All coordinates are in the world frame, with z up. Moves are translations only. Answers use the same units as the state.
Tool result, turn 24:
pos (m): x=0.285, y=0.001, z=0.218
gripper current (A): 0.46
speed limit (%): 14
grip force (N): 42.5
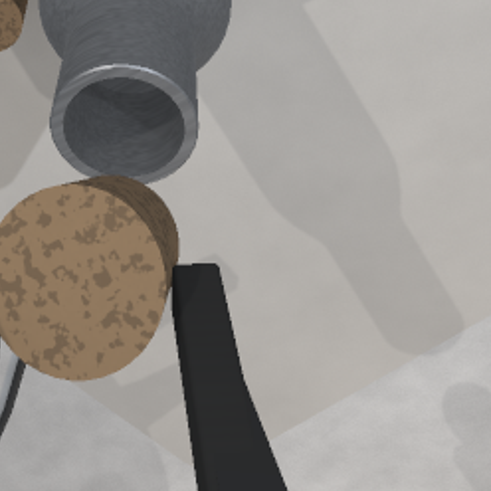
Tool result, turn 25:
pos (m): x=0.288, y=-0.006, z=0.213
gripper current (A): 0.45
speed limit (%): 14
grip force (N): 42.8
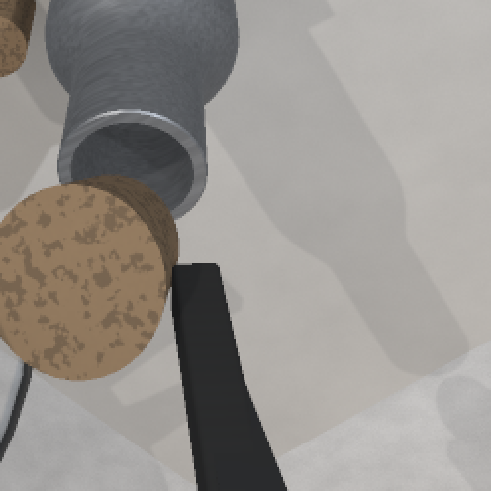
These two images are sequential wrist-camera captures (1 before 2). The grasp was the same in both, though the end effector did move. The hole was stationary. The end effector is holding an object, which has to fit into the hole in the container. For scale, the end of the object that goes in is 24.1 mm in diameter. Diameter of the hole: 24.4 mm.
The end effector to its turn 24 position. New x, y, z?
x=0.285, y=0.001, z=0.218
